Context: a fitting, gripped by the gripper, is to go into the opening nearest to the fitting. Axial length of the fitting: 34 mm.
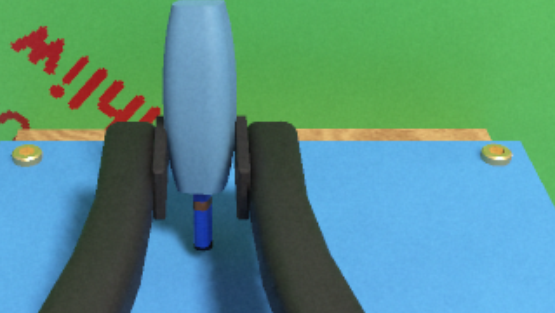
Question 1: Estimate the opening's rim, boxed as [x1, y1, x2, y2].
[194, 232, 212, 250]

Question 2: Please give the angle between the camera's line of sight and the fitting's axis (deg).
68

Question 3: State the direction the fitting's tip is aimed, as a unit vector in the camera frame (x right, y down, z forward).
[0.02, 0.96, 0.27]

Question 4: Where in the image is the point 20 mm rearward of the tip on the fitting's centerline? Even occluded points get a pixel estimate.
(200, 104)

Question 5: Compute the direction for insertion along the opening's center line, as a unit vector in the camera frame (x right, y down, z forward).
[0.00, 0.86, 0.52]

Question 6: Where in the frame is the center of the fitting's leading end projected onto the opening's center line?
(203, 227)

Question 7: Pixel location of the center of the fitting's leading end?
(203, 242)

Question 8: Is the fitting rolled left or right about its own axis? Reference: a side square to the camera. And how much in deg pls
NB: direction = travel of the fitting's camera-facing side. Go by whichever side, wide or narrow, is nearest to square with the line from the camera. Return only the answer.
13° left

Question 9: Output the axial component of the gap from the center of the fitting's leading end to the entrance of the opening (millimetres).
2.5

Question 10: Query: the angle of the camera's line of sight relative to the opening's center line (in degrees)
53

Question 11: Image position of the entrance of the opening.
(203, 241)

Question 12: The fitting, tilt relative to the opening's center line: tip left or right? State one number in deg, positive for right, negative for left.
1

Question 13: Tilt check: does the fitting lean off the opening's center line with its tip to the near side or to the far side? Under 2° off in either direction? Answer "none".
near side

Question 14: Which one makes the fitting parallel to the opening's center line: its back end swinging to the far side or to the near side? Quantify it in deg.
15° to the near side

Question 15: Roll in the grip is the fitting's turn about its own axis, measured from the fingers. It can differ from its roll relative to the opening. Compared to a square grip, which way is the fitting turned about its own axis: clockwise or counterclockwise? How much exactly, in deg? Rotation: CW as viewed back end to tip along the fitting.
13° clockwise

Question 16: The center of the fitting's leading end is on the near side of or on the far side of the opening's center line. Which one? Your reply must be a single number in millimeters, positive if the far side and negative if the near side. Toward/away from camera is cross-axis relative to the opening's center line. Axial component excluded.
-3.6

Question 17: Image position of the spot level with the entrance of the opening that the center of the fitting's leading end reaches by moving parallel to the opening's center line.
(203, 256)

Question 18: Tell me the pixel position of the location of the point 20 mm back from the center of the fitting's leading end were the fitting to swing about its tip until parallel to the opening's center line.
(203, 119)
